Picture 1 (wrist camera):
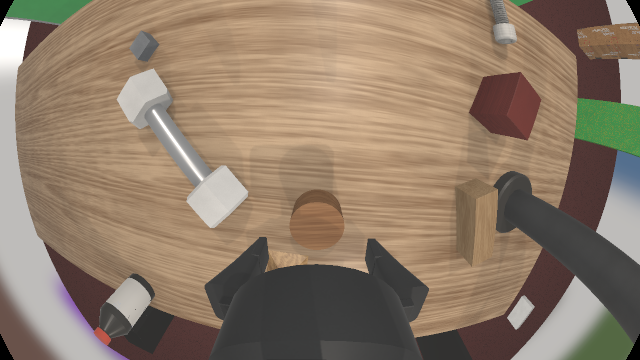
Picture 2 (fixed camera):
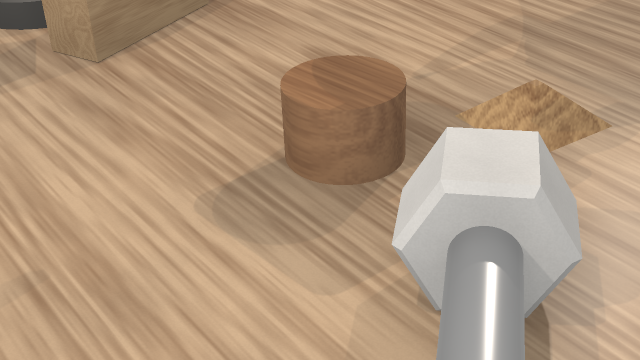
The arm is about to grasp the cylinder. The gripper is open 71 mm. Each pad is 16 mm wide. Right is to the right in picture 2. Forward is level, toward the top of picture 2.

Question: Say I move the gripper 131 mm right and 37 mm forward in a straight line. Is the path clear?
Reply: Yes.
